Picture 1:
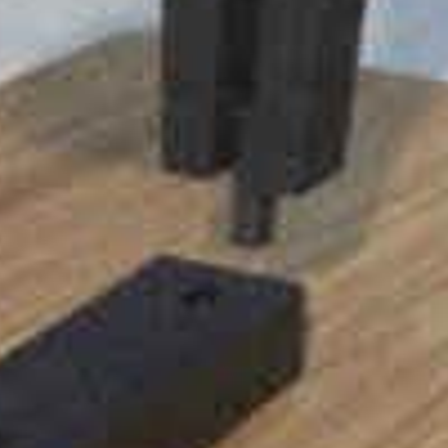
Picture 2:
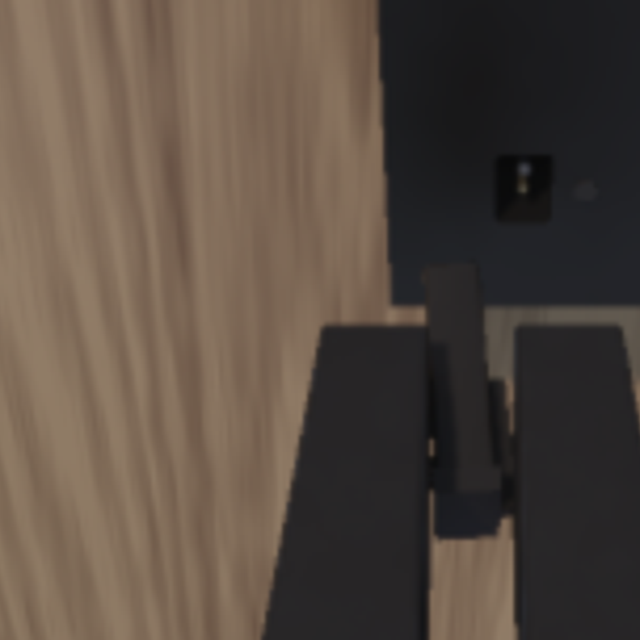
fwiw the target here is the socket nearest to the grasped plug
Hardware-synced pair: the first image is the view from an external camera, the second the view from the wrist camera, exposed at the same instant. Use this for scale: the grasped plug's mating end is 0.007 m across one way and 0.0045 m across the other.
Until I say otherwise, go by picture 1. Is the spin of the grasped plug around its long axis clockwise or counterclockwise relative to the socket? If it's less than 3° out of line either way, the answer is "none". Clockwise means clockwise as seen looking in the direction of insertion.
none

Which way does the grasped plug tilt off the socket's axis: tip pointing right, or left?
Left

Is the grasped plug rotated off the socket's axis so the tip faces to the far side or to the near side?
Near side

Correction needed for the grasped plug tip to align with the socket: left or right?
Left

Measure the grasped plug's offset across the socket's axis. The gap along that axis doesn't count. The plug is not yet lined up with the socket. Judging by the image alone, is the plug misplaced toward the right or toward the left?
Toward the right

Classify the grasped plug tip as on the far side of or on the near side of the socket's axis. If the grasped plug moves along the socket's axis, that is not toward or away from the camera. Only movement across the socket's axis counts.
Far side

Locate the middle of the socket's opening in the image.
(202, 295)

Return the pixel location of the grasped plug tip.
(250, 245)

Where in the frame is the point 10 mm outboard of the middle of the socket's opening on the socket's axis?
(204, 234)

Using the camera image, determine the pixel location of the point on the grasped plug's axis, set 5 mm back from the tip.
(253, 213)

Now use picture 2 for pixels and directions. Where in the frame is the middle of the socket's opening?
(523, 189)

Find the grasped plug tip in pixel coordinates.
(451, 284)

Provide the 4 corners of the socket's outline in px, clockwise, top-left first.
(495, 154), (553, 154), (551, 223), (495, 223)

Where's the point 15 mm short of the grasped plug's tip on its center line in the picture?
(462, 446)

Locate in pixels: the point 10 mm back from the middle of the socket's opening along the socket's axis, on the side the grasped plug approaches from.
(527, 263)

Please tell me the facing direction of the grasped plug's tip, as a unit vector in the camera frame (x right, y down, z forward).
[-0.07, -0.85, 0.52]

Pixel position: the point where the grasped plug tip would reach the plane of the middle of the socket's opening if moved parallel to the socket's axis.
(452, 223)

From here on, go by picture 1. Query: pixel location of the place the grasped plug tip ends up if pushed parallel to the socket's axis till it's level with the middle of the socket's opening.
(248, 295)
